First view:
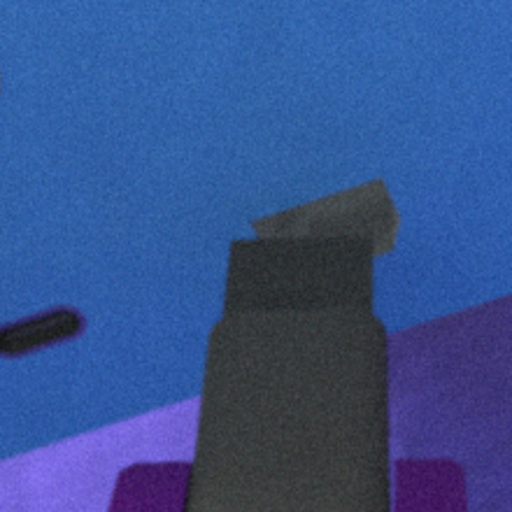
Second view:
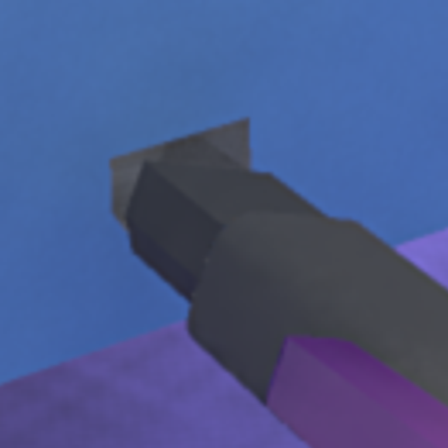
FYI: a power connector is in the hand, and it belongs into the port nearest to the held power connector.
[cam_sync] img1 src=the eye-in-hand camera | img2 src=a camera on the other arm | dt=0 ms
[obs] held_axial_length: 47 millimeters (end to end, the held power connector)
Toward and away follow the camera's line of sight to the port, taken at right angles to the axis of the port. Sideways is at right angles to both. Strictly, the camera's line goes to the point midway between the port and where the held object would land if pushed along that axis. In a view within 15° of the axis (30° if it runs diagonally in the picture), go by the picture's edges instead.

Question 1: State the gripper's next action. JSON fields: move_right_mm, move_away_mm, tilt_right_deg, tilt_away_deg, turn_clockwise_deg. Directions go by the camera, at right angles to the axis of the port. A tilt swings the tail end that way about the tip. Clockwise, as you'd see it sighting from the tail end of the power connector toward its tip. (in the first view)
{"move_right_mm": 2.3, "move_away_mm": -0.7, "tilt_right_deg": -2, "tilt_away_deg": -3, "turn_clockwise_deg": -21}
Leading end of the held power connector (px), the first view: [303, 269]
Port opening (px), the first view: [332, 233]
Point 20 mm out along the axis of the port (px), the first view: [319, 376]
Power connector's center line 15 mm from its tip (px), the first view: [297, 388]
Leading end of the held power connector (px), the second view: [191, 209]
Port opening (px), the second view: [182, 182]
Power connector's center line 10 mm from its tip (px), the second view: [265, 271]
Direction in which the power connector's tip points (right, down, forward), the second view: [-0.51, -0.39, 0.76]
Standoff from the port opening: 0.49 cm
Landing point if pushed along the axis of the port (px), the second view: [157, 184]
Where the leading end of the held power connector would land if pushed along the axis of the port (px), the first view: [306, 237]
